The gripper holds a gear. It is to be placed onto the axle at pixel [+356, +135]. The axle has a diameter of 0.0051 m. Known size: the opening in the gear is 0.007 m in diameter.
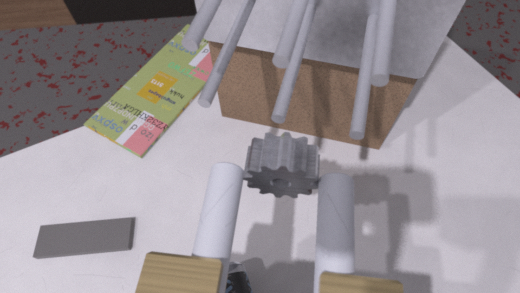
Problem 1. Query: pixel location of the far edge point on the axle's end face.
x=355, y=139
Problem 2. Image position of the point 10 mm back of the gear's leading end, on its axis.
x=281, y=177
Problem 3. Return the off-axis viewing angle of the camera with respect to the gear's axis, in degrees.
60
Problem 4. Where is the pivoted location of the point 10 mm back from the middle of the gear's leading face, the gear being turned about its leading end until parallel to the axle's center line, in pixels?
x=277, y=176
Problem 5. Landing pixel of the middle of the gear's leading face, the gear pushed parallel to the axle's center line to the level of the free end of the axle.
x=290, y=127
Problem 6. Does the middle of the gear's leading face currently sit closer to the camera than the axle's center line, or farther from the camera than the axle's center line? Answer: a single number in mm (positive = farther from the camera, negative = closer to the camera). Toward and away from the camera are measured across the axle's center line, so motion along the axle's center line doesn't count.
+3.3
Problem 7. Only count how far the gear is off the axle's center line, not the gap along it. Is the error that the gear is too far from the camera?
Yes
